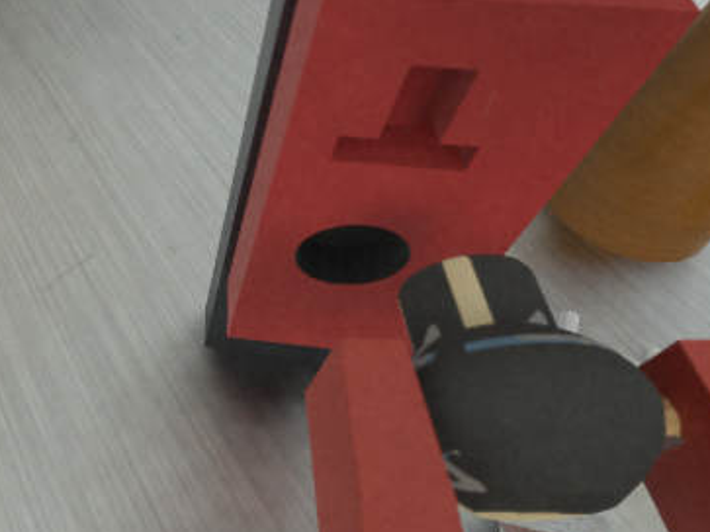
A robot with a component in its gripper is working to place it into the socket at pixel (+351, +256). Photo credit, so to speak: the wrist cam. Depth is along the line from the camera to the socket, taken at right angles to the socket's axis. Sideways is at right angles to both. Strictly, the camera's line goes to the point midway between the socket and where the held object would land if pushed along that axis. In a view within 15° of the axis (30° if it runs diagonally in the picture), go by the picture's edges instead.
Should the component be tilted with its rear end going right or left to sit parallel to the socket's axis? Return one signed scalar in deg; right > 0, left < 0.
-5
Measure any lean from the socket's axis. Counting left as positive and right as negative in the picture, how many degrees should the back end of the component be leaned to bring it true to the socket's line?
5°
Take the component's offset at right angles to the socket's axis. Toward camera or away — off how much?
17.2 mm toward the camera.
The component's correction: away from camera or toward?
Away from the camera.
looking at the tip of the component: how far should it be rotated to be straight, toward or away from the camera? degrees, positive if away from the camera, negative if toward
+4°
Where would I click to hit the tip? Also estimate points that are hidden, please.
(462, 284)
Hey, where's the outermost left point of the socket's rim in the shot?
(295, 262)
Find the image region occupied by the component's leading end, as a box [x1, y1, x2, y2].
[399, 254, 528, 310]
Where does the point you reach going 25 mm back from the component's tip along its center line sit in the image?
(528, 464)
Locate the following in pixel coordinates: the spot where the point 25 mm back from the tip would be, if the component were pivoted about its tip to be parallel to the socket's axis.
(507, 461)
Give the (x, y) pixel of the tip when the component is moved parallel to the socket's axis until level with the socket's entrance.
(437, 190)
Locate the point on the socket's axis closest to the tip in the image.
(363, 343)
